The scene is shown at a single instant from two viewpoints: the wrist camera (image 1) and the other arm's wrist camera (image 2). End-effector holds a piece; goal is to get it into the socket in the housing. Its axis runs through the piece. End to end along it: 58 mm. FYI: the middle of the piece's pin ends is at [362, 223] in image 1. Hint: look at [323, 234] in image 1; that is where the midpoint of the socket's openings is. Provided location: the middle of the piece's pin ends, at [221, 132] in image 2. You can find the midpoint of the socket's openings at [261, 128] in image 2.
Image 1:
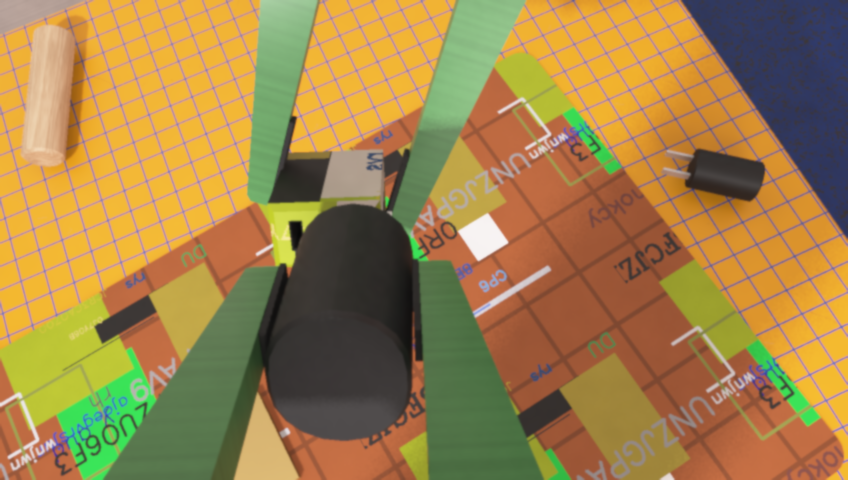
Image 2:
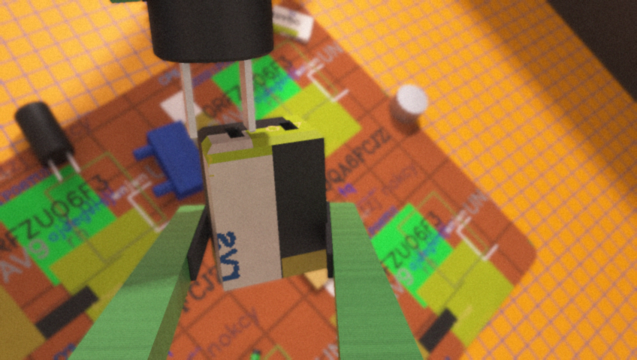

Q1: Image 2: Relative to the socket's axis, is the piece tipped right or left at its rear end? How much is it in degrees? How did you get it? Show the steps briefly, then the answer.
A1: Tip at [221, 132]
20 mm back along its center line: [212, 39]
If it were straight, that would be at [210, 39]
The difference has a component of 2.0 px right
At about 4.9 px/mm, that's 2.0 / 4.9 = 0.4 mm
Its rear end leans asin(0.4 / 20) = 1° that way, so its tip points left
Final answer: right, 1°

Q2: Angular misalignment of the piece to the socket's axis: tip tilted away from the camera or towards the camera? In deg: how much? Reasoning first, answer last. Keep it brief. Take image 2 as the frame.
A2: If it were straight, the piece would be seen about 73° from end-on
It's seen about 74° from end-on
Its rear end leans 74 - 73 = 1° away from the camera, so its tip points towards the camera
Final answer: towards, 1°

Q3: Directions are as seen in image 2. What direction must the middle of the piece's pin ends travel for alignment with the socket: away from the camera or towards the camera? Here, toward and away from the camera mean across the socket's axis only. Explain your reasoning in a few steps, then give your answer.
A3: Image 2: tip at [221, 132], socket at [261, 128]
Image 1: tip at [362, 223], socket at [323, 234]
Let g be the gap along the axis, d the offset away from image 2's camera, and s the offset to the right in image 2
s ≈ -9.0 mm
In image 2 it looks -0.1 mm out along the axis: 0.96 g + 0.29 d + 0.01 s = -0.1
In image 1 it looks -4.5 mm out along the axis: 0.46 g + 0.88 d + 0.08 s = -4.5
Solving: g = 1.5 mm, d = -5.1 mm
Final answer: away
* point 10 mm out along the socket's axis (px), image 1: [319, 254]
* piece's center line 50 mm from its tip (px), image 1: [343, 352]
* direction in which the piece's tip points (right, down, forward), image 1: [-0.01, -0.47, 0.88]
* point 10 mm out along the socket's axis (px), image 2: [257, 86]
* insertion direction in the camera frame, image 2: [0.04, 0.92, 0.39]
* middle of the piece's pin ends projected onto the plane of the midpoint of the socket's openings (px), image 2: [222, 138]
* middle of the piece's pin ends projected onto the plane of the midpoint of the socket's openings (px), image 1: [362, 220]

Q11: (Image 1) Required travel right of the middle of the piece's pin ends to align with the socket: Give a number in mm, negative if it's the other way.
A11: -8.8

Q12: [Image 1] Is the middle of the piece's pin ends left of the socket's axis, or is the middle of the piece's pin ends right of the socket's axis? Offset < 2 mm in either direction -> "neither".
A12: right

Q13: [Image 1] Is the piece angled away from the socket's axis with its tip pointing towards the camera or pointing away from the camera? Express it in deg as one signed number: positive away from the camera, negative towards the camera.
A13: -1
